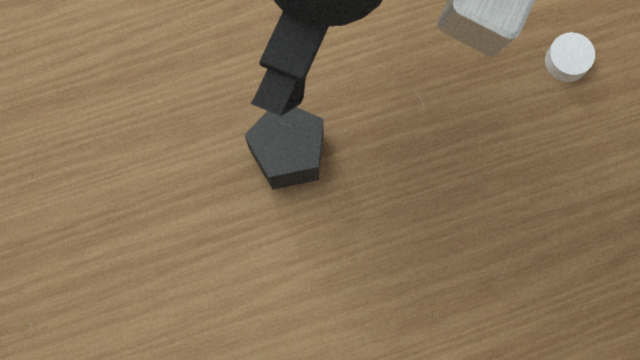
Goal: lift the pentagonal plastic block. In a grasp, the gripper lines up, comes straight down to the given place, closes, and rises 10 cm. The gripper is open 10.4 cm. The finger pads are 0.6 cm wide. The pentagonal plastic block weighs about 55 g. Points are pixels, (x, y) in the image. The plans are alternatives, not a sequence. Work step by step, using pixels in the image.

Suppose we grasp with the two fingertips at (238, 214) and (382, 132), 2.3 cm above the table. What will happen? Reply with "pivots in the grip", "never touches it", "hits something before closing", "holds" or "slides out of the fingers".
Way in: clear.
The fingers overlap it by 1.5 cm from their tips.
They meet a corner or a slope.
That's too steep for friction to hold.
Answer: slides out of the fingers

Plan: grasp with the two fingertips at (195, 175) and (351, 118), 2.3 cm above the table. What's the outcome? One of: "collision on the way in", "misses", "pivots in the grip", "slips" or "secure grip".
Way in: clear.
The fingers overlap it by 1.5 cm from their tips.
Width at the pads: 4.8 cm
Once gripped, the pads press on it about 5° from head-on.
Weight: about 55 g
Center of mass: (287, 146), 0.4 cm horizontally from the middle of where it's gripped
The pads can hold that.
Answer: secure grip

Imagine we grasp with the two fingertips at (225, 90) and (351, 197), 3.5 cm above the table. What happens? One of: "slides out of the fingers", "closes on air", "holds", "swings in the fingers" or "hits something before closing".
Way in: clear.
The fingers overlap it by 0.3 cm from their tips.
Width at the pads: 4.6 cm
Once gripped, the pads press on it head-on.
Weight: about 55 g
Center of mass: (287, 146), 0.2 cm horizontally from the middle of where it's gripped
The pads can hold that.
Answer: holds

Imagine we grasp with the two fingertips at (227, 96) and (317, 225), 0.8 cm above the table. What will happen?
Way in: clear.
The fingers overlap it by 2.9 cm from their tips.
Width at the pads: 3.8 cm
Once gripped, the pads press on it about 20° from head-on.
Weight: about 55 g
Center of mass: (287, 146), 1.2 cm horizontally from the middle of where it's gripped
The pads can hold that.
Answer: It's held firmly, and lifts cleanly.

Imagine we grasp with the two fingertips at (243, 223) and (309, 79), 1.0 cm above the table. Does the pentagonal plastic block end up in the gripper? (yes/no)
Way in: clear.
The fingers overlap it by 2.8 cm from their tips.
Width at the pads: 4.4 cm
Once gripped, the pads press on it about 20° from head-on.
Weight: about 55 g
Center of mass: (287, 146), 0.7 cm horizontally from the middle of where it's gripped
The pads can hold that.
Answer: yes

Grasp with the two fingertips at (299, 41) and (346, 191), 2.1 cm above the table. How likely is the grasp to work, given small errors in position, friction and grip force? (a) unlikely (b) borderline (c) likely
Way in: clear.
The fingers overlap it by 1.7 cm from their tips.
They only catch its edge, so the first finger pushes it aside.
Answer: a
